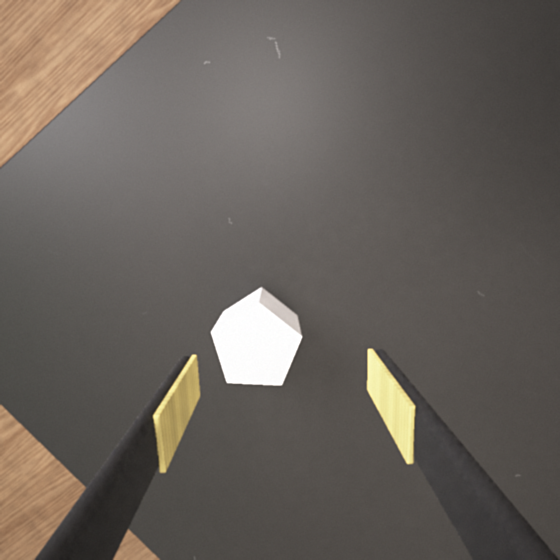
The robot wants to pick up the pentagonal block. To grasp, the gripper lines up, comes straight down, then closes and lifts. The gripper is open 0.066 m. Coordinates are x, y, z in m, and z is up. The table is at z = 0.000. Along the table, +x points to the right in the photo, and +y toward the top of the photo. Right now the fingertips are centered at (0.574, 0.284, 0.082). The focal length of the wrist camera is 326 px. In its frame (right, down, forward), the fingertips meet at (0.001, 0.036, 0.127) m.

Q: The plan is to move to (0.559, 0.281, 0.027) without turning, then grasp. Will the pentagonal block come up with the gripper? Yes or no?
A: Yes
